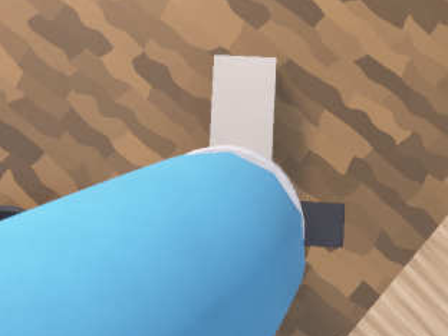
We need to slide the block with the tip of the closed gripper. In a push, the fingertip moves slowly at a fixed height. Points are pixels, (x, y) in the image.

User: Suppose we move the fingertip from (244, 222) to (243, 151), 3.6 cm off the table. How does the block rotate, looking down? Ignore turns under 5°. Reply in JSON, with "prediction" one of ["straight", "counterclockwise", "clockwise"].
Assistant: {"prediction": "straight"}
